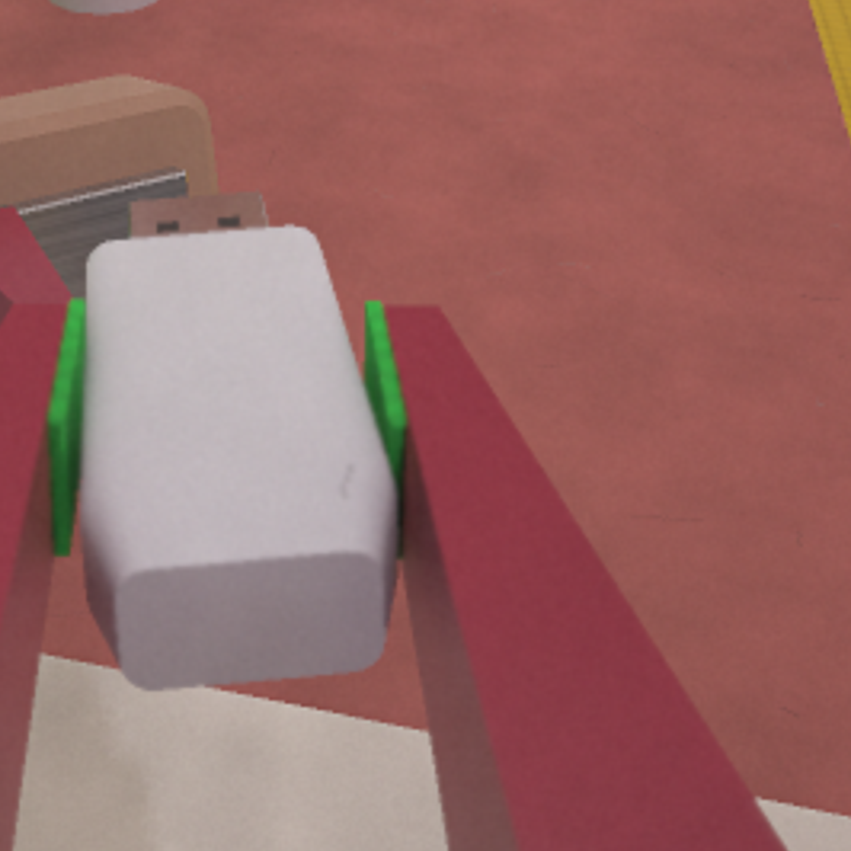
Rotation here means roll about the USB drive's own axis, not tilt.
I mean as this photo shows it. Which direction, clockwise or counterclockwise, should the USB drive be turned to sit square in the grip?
Clockwise
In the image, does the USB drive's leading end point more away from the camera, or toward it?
Away
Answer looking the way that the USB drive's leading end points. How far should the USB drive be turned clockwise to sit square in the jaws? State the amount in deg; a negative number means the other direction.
3
